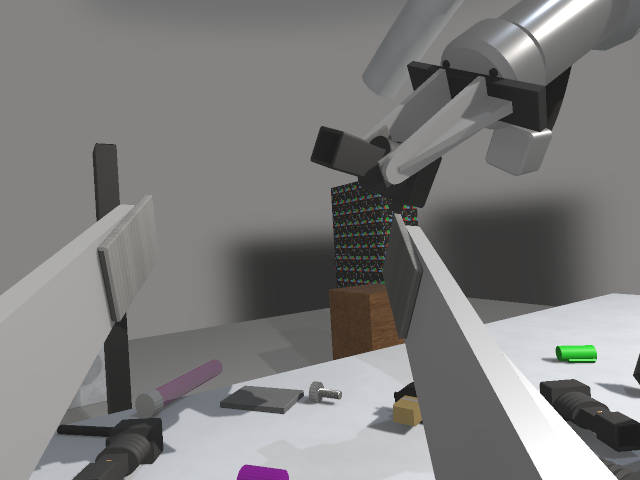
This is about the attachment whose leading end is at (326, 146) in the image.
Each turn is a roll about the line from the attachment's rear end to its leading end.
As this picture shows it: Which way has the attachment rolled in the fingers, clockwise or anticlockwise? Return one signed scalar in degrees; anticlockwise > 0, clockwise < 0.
6
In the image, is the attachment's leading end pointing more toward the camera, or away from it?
Toward
